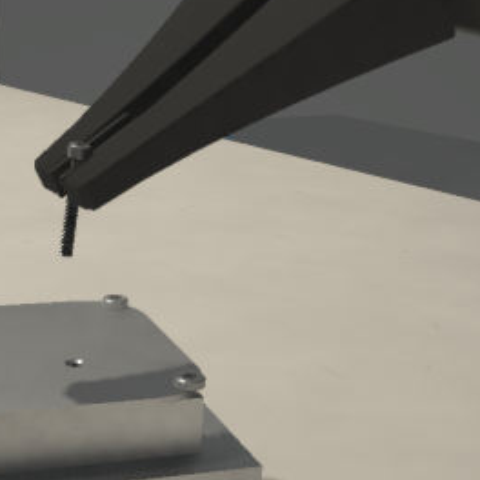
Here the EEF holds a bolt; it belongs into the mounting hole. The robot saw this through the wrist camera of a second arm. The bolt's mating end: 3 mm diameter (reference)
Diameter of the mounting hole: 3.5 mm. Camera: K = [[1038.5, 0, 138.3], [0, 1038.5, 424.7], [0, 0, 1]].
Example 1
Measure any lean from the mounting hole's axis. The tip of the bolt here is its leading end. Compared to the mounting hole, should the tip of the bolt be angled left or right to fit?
Right.
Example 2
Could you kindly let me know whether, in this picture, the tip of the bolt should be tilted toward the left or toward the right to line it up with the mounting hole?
The tip should be tilted toward the right.
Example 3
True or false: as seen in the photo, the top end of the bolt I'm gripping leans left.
False
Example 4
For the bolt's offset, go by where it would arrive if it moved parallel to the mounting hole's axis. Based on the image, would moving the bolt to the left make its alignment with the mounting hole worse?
Yes
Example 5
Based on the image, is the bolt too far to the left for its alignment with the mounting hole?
Yes
